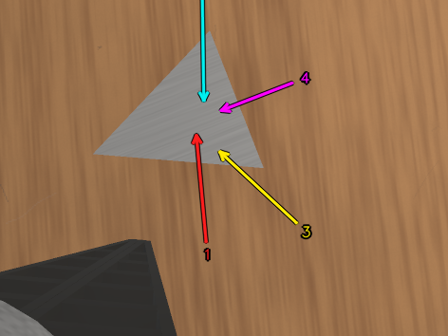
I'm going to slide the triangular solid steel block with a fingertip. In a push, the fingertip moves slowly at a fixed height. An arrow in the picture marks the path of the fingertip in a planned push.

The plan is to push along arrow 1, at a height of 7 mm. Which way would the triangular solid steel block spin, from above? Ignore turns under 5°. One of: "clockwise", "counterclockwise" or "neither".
neither

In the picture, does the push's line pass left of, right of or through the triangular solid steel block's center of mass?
Through it

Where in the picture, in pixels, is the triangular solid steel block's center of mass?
(194, 120)

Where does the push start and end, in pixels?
From (206, 241) to (196, 135)
